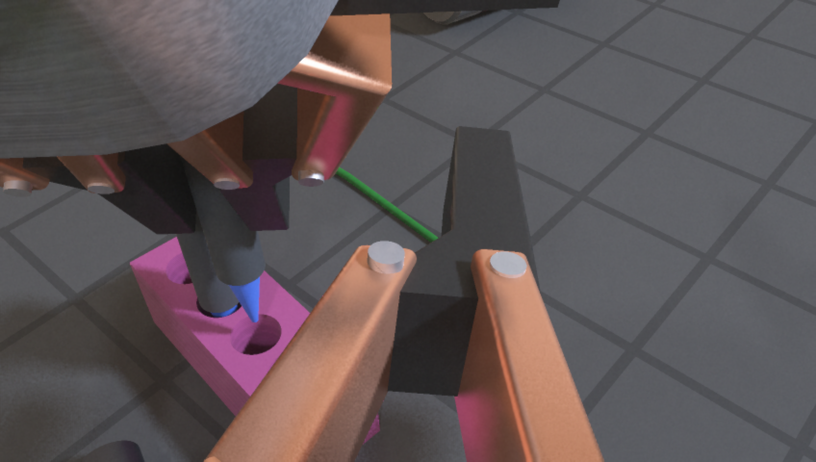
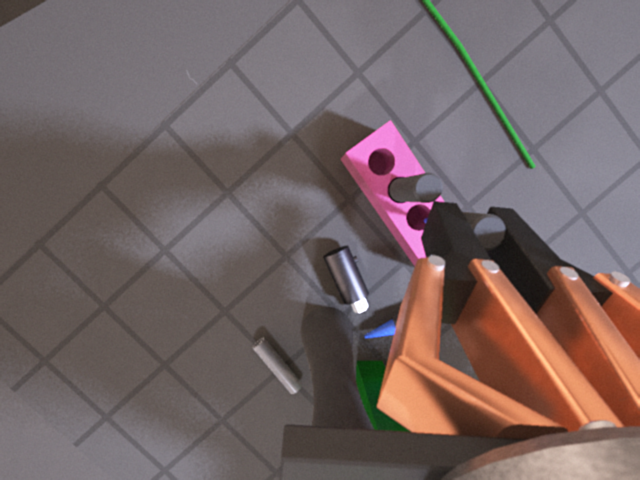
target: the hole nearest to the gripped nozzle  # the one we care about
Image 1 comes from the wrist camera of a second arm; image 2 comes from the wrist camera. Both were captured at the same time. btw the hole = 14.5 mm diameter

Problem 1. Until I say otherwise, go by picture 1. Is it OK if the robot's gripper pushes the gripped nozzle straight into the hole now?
Yes. It's lined up and straight, so guide it straight in.
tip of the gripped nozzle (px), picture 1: [254, 319]
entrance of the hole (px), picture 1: [255, 334]
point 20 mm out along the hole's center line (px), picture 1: [242, 286]
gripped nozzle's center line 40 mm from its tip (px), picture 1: [225, 212]
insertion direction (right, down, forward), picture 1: [0.03, 0.72, 0.69]
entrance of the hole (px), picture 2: [419, 217]
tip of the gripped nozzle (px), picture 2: [425, 220]
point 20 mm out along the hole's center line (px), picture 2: [432, 219]
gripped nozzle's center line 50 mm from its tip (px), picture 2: [472, 229]
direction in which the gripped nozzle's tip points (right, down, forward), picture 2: [-0.04, -0.12, 0.99]
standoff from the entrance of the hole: 7.5 mm
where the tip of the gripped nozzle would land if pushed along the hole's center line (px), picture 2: [421, 219]
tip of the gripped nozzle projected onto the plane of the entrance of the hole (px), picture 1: [259, 336]
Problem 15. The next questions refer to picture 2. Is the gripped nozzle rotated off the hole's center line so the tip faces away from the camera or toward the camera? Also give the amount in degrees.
0 degrees
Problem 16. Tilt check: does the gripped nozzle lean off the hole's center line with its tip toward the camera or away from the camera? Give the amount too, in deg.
0 degrees
